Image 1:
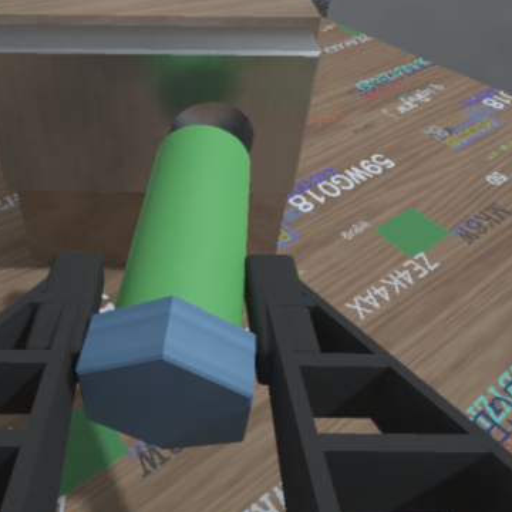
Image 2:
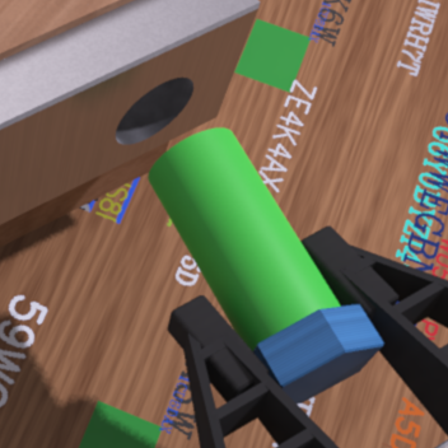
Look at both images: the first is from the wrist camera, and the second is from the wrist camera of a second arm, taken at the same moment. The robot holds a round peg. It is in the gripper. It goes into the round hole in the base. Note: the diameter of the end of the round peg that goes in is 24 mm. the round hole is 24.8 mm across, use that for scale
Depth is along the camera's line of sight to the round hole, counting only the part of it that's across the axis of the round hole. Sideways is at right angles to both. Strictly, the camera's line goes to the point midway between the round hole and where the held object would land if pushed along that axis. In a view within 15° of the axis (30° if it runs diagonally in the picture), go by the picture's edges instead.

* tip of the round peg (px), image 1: (202, 164)
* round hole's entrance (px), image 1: (210, 139)
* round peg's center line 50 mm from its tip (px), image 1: (175, 332)
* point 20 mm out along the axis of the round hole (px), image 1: (214, 182)
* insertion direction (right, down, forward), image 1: [0.01, -0.63, 0.77]
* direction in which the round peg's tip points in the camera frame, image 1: [0.14, -0.65, 0.75]
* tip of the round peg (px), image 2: (190, 158)
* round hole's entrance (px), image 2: (154, 111)
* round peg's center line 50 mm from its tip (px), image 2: (290, 325)
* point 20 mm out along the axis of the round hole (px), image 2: (199, 167)
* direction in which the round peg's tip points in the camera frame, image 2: [-0.39, -0.82, 0.41]
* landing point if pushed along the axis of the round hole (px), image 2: (147, 105)
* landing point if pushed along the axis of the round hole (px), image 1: (200, 125)
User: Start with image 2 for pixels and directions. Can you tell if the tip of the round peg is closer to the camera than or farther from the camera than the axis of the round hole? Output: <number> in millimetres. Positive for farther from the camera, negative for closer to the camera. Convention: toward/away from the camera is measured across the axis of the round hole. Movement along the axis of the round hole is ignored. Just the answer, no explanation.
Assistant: -5.9
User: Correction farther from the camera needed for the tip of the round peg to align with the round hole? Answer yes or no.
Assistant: yes
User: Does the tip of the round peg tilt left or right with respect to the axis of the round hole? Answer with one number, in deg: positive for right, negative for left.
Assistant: 7
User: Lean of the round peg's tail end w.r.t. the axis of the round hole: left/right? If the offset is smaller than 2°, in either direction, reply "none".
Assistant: left
